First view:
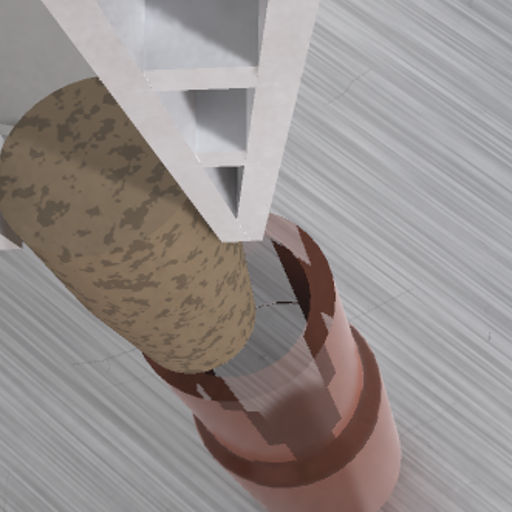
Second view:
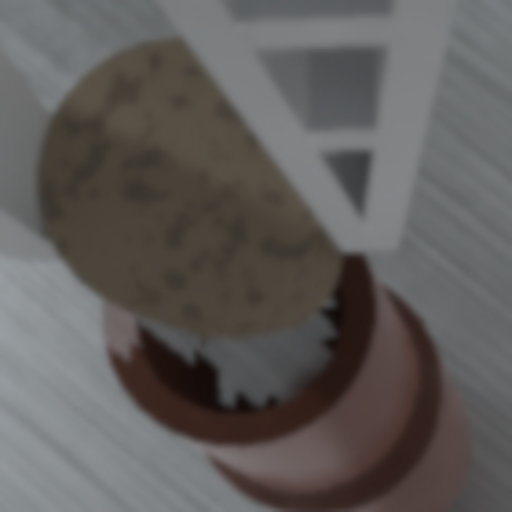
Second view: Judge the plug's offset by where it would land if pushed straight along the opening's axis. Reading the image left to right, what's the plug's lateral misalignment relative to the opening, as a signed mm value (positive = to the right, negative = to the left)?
+3 mm
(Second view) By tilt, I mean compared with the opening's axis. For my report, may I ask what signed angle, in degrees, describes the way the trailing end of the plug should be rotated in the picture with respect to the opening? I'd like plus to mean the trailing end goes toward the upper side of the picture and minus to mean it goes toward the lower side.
+6°
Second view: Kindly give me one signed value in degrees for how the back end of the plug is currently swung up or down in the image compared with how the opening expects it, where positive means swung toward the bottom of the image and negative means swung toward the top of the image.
+6°
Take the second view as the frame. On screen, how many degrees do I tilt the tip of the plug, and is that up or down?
6°, down
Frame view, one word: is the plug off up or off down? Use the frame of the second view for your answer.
up
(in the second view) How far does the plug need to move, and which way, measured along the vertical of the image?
4 mm toward the bottom
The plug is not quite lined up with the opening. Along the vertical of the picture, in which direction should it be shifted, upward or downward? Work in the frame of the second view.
Downward
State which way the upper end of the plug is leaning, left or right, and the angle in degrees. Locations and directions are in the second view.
Right, 3 degrees
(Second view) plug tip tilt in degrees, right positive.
-3
